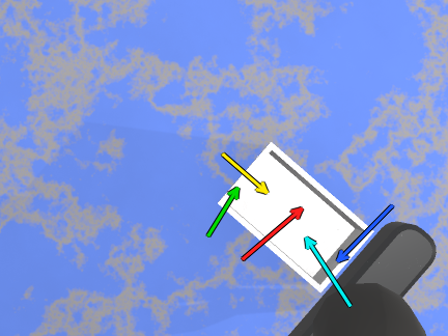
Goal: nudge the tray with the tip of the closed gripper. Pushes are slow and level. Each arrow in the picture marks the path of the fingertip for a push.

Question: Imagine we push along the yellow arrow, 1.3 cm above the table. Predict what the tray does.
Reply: It slides along with almost no turn.
